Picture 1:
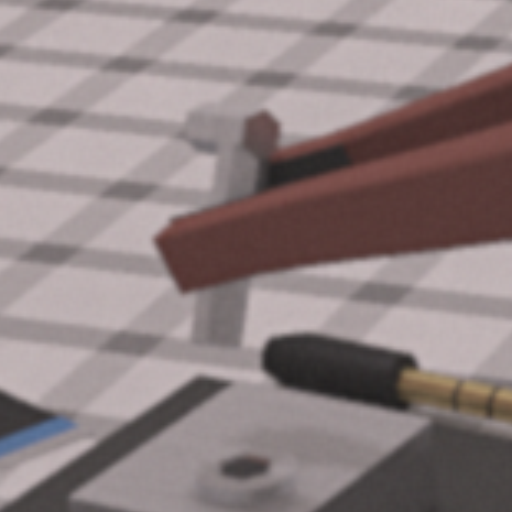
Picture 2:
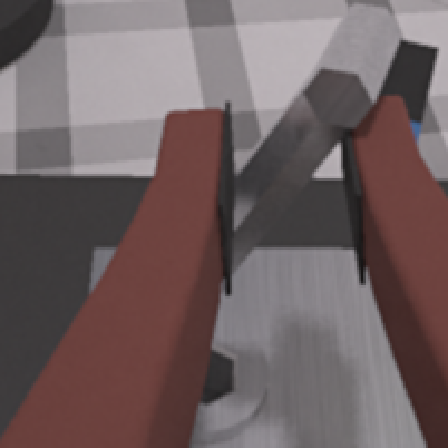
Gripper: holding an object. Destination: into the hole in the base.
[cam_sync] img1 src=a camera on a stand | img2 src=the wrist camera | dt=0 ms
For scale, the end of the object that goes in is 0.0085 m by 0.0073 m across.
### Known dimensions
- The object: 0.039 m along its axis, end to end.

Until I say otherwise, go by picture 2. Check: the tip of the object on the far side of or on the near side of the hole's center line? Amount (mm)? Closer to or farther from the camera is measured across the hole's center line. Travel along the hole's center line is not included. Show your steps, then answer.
Picture 2: bottom at (209, 255), hole at (207, 372)
Picture 1: bottom at (215, 346), hole at (244, 467)
Let g be the gap along the axis, d the offset away from picture 2's camera, and s the offset to the right in picture 2
s ≈ -0.9 mm
In picture 2 it looks 14.3 mm out along the axis: 0.54 g + 0.84 d = 14.3
In picture 1 it looks 19.8 mm out along the axis: 0.9 g + 0.26 d + 0.34 s = 19.8
Solving: g = 21.4 mm, d = 3.3 mm
So: Far side, 3.3 mm
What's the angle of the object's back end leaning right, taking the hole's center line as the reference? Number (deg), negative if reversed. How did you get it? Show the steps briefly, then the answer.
Bottom at (209, 255)
30 mm back along its center line: (326, 105)
If it were straight, that would be at (222, 90)
The difference has a component of 105.8 px right
At about 8.44 px/mm, that's 105.8 / 8.44 = 12.5 mm
Its back end leans asin(12.5 / 30) = 25° that way, so its bottom points left
So: +25
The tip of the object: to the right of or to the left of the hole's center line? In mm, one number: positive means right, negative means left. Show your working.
Bottom at (209, 255), hole at (207, 372)
Gap along the axis ≈ 21.3 mm
Pushed straight in, it lands at (202, 350)
Its miss has a component of 6.1 px left
Scale that way ≈ 7.12 px/mm
Offset = 6.1 / 7.12 = 0.9 mm
So: -0.9
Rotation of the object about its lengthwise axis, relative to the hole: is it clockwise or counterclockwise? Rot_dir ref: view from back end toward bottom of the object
Clockwise
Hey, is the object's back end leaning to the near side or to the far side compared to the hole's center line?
Far side
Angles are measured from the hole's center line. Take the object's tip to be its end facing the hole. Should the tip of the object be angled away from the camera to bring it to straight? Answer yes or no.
yes
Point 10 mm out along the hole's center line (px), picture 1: (240, 411)
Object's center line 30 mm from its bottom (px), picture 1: (242, 162)
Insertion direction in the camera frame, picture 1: [0.03, 0.88, 0.47]
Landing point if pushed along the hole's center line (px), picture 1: (224, 464)
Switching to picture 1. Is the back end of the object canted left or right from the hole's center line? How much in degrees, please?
Right, 13 degrees
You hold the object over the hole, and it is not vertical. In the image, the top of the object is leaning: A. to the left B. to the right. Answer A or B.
B
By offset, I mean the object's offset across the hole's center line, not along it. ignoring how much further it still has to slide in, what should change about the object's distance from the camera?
make it closer
